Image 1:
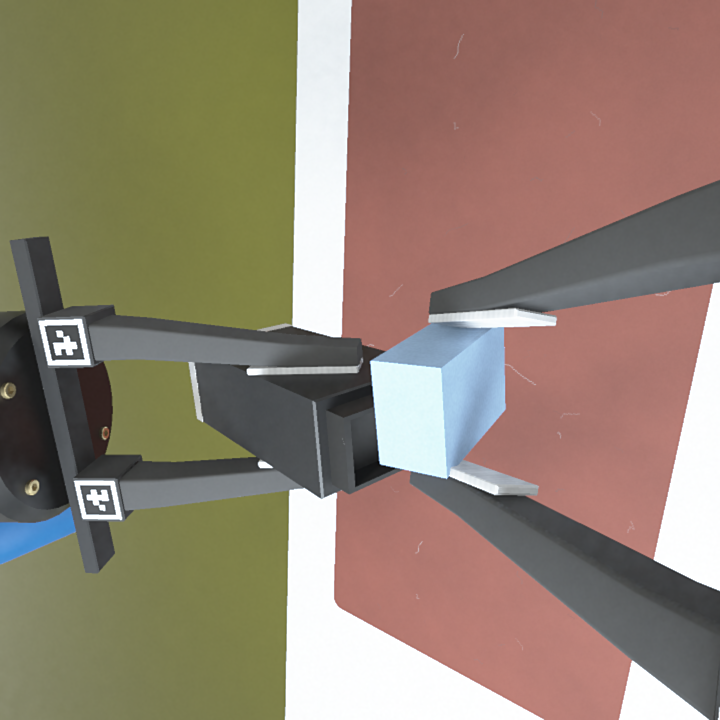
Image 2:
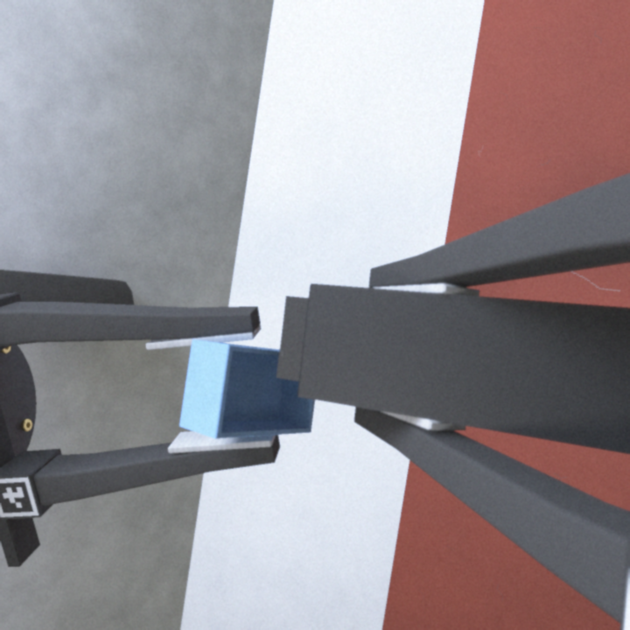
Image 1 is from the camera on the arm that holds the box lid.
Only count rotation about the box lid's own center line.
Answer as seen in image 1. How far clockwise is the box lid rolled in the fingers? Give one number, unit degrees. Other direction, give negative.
-22
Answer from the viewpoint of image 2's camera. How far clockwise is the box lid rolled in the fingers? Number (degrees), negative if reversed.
22
